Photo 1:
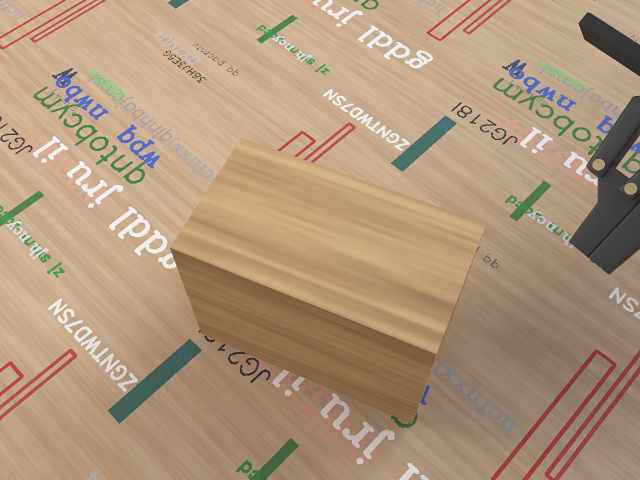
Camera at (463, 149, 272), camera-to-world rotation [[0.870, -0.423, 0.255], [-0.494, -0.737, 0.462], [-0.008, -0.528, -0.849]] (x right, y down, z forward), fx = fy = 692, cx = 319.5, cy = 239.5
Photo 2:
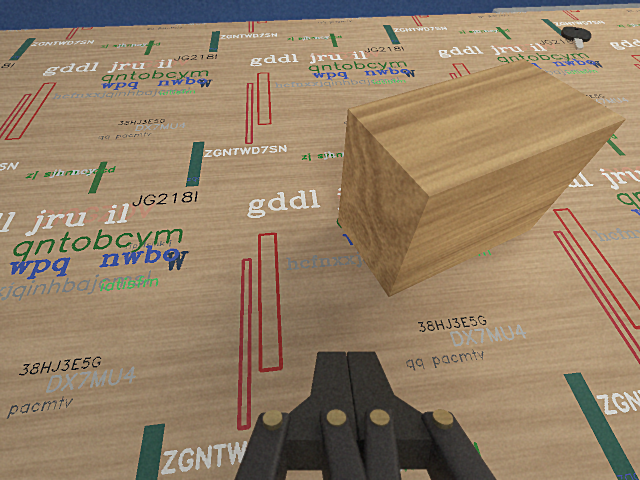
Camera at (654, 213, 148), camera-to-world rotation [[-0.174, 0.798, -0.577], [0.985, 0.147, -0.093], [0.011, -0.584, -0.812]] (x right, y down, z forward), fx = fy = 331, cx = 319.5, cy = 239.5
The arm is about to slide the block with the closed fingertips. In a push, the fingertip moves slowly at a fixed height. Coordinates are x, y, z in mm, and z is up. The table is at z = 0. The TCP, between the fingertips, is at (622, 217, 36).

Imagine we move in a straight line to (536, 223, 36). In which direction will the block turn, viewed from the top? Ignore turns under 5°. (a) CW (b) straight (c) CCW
a

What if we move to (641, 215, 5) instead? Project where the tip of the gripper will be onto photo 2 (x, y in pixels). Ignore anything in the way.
(328, 438)

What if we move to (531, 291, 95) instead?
(623, 67)

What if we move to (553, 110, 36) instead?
(143, 177)
